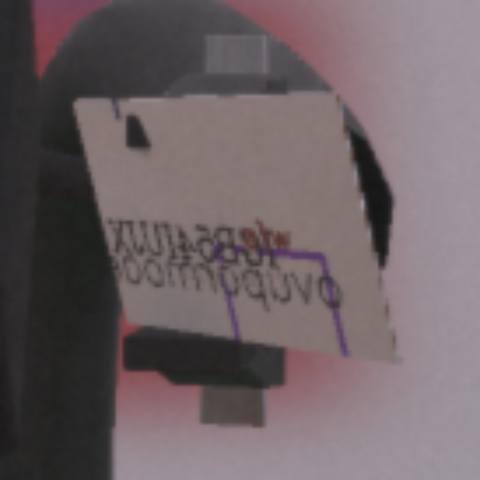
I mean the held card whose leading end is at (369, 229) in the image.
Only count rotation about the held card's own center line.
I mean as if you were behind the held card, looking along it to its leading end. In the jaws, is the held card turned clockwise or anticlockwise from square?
Clockwise
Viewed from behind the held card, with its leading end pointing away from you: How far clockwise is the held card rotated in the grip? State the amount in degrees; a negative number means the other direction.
18
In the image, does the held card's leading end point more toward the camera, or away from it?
Toward
